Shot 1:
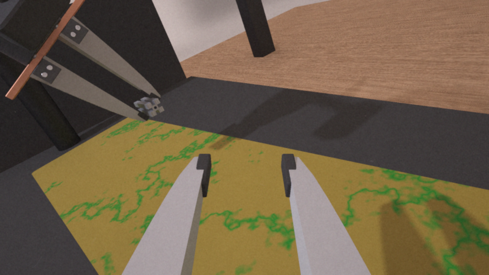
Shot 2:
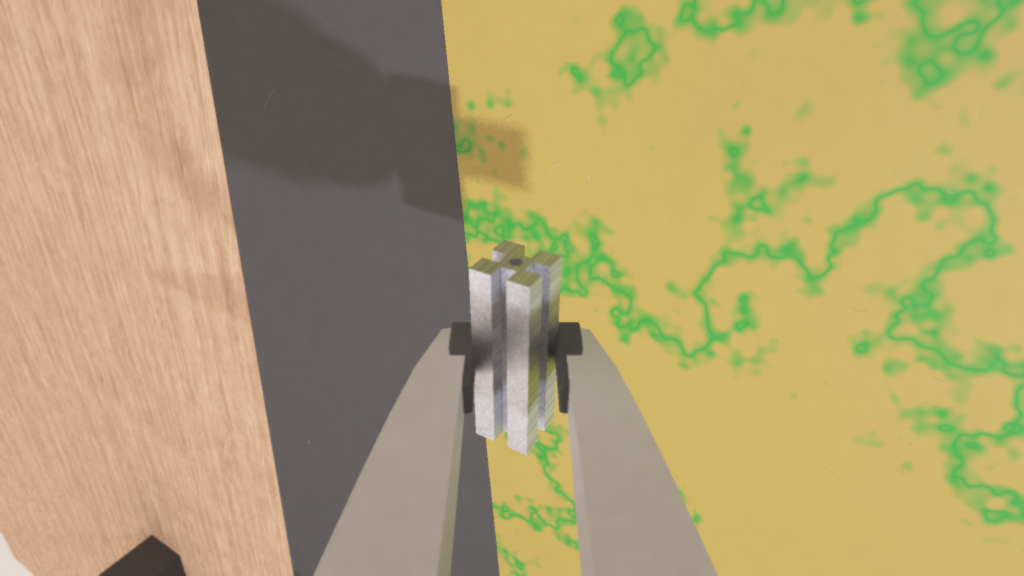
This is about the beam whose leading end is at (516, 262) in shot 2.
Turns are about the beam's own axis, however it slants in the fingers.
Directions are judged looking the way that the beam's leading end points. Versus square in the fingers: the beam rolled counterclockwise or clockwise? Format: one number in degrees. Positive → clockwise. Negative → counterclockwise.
-30
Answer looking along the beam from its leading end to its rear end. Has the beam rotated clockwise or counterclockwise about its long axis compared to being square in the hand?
clockwise
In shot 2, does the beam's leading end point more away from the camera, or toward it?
toward
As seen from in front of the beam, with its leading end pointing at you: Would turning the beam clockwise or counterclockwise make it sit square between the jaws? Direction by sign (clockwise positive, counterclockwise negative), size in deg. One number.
-30
